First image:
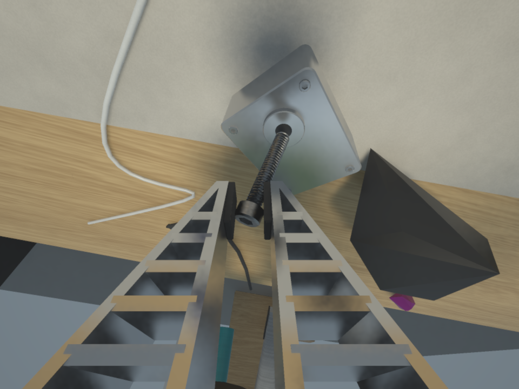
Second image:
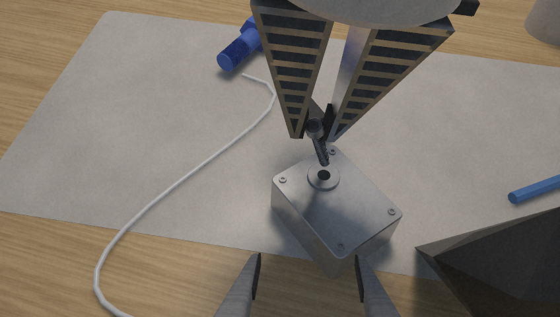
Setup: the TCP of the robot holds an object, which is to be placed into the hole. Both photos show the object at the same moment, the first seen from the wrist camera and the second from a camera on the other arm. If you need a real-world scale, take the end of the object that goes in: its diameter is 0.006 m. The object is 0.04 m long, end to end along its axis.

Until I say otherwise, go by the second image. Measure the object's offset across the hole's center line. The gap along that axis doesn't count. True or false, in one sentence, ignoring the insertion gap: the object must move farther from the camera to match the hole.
False, it must not move farther from the camera.

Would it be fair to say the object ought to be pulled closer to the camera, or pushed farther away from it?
pulled
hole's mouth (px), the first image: (283, 131)
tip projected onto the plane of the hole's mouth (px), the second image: (323, 171)
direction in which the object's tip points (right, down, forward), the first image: [0.35, -0.82, 0.45]
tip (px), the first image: (282, 136)
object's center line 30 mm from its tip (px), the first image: (256, 196)
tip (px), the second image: (324, 162)
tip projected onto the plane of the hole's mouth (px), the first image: (283, 125)
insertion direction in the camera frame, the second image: [-0.04, 0.62, 0.78]

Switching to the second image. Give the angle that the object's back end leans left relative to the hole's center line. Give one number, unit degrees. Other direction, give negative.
12
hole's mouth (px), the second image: (323, 174)
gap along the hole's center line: 8 mm
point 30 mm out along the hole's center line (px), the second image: (331, 140)

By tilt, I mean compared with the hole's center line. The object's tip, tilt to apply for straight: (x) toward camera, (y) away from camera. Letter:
x
